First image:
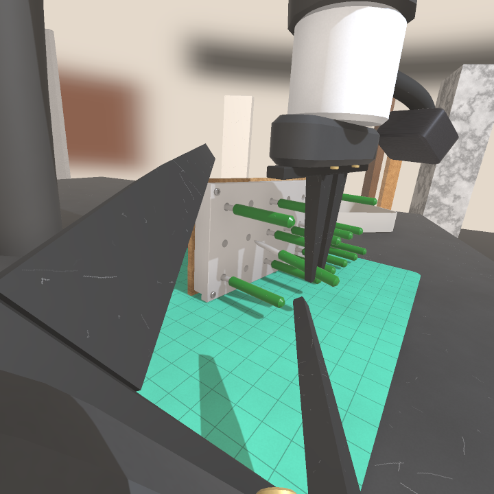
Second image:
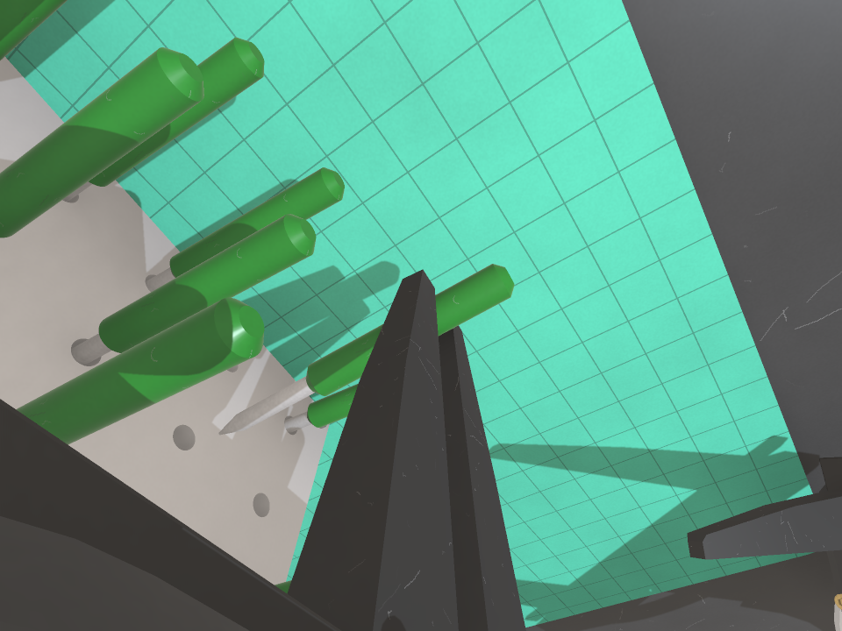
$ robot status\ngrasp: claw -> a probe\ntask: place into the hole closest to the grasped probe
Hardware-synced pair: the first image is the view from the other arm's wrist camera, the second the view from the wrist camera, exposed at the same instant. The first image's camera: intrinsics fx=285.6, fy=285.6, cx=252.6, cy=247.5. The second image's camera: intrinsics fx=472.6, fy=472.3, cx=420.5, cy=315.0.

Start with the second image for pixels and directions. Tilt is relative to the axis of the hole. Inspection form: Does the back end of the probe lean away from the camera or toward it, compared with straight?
The back end leans 7° away from the camera.
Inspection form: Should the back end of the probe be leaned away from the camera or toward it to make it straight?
The back end should be leaned 7° toward the camera.
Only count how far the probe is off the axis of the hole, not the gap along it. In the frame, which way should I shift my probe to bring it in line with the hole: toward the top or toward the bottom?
top
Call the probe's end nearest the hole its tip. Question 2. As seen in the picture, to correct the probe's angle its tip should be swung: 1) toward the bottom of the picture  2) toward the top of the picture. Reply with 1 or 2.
2
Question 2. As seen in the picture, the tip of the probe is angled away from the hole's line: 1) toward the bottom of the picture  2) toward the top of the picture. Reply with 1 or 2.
1
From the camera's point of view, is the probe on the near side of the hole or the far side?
The far side.
